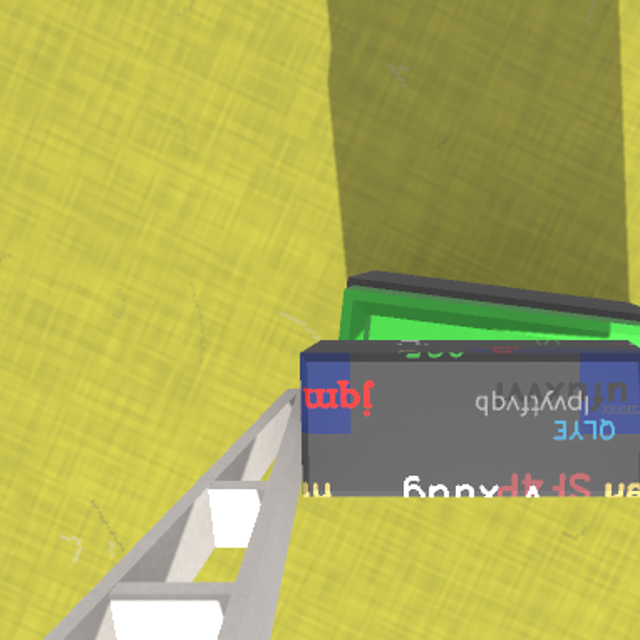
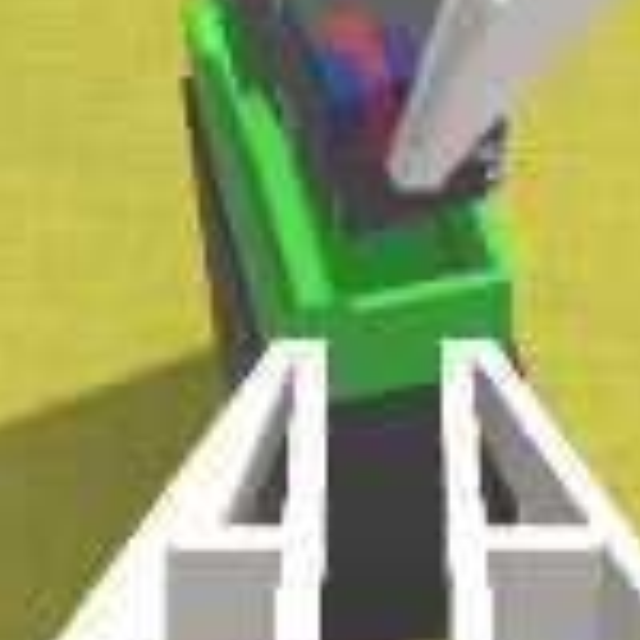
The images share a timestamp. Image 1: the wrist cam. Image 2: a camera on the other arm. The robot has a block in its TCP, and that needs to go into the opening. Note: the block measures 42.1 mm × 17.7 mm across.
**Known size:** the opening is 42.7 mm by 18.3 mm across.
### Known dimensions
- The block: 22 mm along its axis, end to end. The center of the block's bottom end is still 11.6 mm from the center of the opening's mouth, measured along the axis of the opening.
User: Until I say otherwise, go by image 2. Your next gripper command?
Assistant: Roll the block 7° clockwise, as seen from its tail end. Shift the block 1 mm left and 4 mm away from the camera. Then push it straight in.
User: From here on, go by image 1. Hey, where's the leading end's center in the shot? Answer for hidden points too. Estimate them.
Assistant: (474, 403)
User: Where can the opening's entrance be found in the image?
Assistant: (500, 394)
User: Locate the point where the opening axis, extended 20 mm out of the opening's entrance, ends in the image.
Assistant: (504, 413)
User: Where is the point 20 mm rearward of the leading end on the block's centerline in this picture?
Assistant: (474, 424)
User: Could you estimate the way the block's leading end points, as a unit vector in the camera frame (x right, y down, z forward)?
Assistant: [0.00, -0.14, 0.99]
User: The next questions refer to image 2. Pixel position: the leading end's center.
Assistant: (345, 79)
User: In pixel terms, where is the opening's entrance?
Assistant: (338, 128)
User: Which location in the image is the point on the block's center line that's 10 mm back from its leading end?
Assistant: (341, 10)
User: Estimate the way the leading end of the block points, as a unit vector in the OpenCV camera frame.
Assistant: [0.03, 0.59, 0.81]
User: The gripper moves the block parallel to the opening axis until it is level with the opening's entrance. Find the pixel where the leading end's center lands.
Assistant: (349, 154)
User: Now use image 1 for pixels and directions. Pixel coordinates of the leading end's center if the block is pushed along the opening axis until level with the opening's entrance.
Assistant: (474, 392)
